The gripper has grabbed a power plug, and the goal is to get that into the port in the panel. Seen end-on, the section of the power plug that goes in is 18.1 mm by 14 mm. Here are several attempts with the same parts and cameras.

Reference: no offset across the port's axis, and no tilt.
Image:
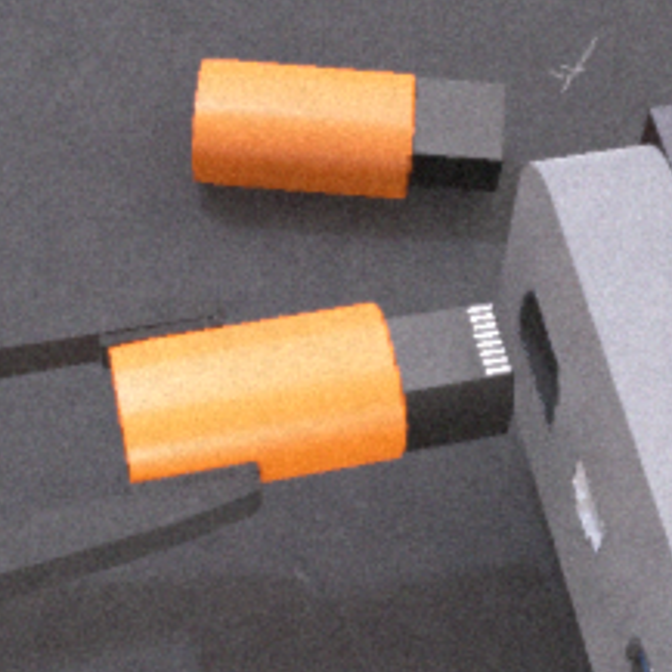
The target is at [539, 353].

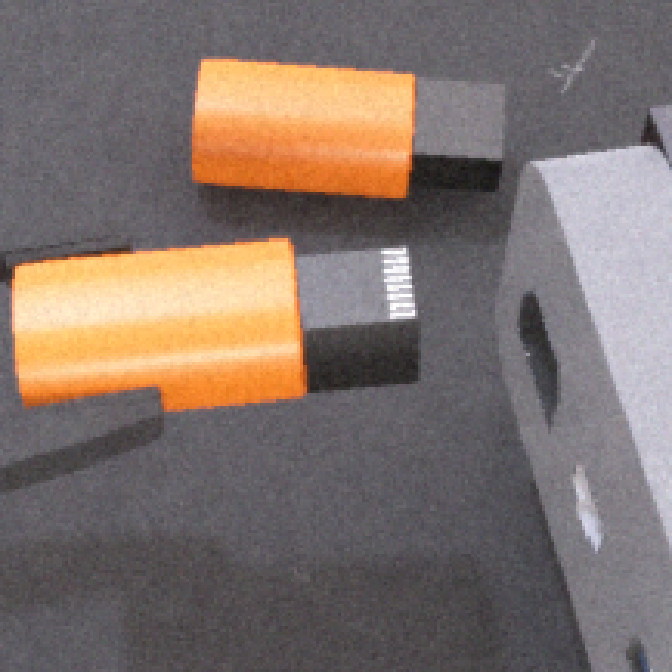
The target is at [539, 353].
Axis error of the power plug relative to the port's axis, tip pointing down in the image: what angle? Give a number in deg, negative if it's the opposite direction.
4

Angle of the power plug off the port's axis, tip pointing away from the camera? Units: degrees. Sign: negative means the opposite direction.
-6

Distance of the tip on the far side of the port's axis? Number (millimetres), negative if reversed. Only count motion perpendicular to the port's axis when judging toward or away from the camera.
-3.6

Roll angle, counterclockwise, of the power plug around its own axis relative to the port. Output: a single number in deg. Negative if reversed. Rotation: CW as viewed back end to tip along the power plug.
0

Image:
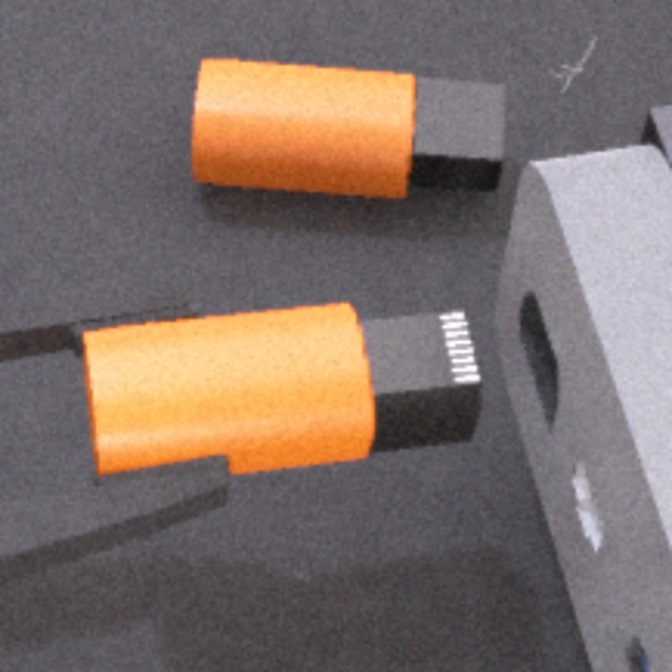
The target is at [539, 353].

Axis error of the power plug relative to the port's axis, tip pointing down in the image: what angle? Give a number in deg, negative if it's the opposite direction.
3

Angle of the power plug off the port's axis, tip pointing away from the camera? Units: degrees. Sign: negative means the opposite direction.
2

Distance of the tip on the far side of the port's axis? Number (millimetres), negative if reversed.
4.4

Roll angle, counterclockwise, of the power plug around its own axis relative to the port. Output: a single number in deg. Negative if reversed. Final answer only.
-2

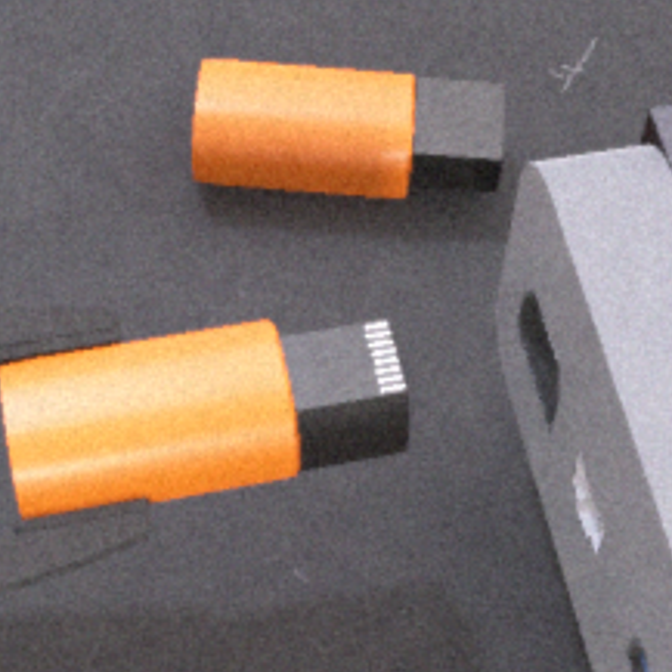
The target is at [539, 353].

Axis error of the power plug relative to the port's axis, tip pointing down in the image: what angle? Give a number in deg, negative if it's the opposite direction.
0

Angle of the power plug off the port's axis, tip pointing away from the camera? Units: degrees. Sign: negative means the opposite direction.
0

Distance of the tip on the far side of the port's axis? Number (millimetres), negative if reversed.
-0.1

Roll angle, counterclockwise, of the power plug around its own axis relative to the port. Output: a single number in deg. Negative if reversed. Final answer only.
0

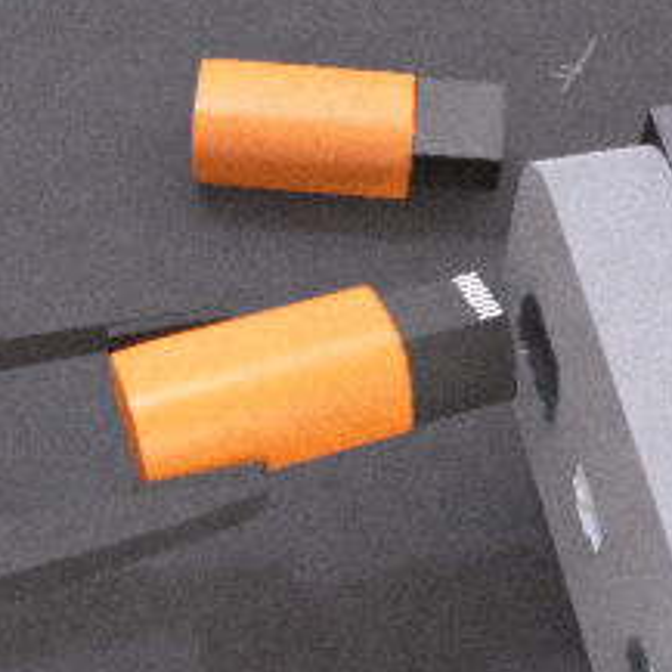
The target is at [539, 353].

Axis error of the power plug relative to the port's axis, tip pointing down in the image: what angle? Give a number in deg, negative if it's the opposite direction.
-5

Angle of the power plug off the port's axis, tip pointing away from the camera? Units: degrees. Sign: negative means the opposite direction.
3

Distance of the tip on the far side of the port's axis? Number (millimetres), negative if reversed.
2.8

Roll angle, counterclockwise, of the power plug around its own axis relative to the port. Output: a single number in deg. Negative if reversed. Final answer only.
24

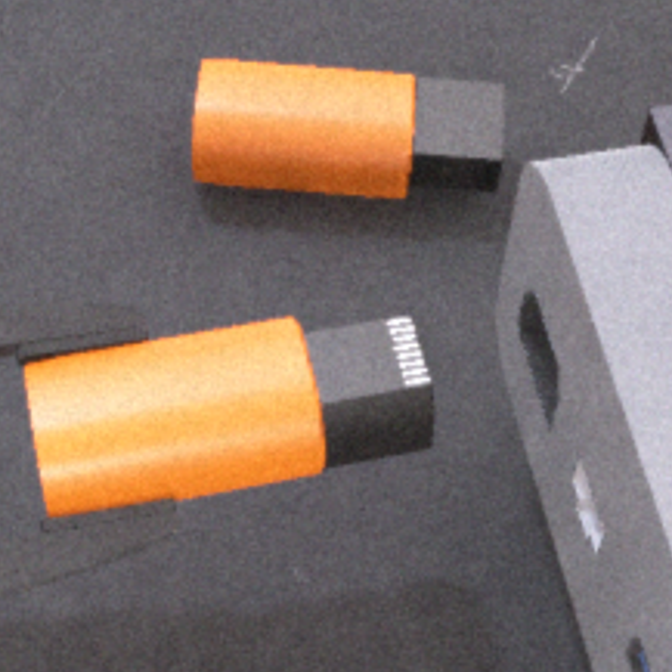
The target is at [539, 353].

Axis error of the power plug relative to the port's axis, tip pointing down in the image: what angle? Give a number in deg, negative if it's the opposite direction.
0

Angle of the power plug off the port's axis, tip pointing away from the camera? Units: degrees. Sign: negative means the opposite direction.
0

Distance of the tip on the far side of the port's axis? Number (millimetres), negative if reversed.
0.0

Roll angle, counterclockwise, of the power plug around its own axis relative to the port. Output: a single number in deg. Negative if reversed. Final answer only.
3

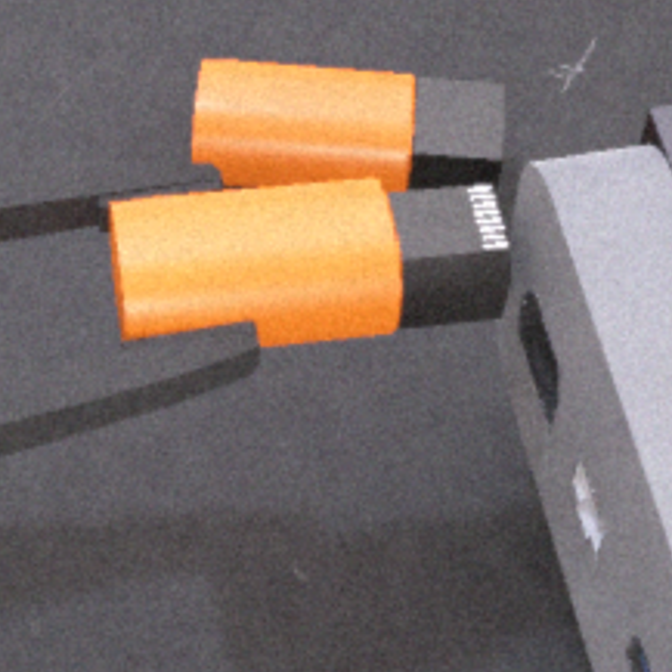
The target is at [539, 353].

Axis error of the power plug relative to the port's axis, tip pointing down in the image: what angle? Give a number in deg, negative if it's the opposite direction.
3

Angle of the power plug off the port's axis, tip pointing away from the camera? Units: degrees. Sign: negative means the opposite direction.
2

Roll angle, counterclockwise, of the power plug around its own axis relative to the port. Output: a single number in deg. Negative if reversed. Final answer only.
3

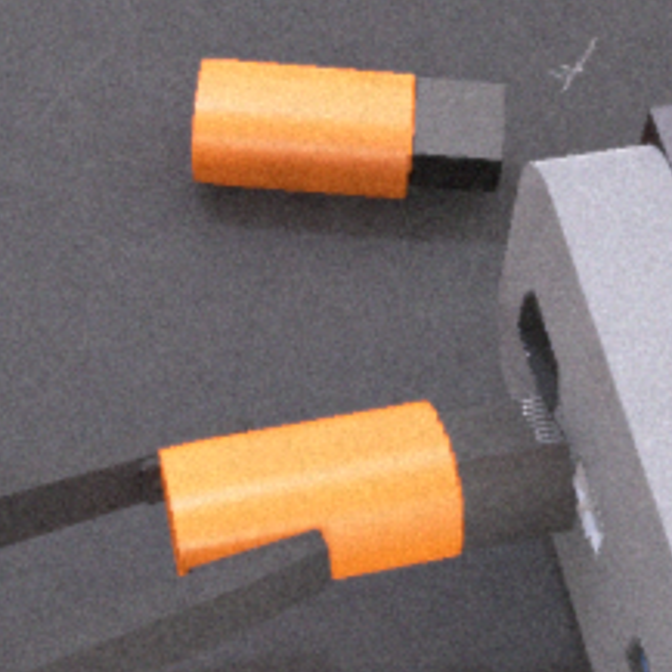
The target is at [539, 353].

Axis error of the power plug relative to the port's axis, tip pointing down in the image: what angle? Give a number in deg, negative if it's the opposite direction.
0

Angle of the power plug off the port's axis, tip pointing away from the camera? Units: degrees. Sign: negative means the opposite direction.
0

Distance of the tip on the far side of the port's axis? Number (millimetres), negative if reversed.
-6.4

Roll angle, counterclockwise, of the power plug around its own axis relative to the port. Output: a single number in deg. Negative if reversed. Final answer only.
27
